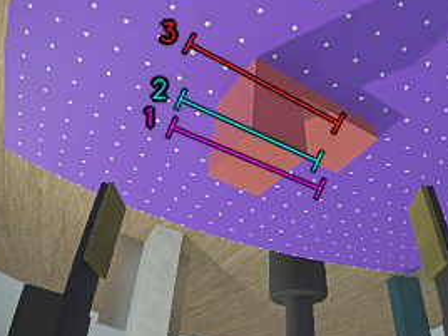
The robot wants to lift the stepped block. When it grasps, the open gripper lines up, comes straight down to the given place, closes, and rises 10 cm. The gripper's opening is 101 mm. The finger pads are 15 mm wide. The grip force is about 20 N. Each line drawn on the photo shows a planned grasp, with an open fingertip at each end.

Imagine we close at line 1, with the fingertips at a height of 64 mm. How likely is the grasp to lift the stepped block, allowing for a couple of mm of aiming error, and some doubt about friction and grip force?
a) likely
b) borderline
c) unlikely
a
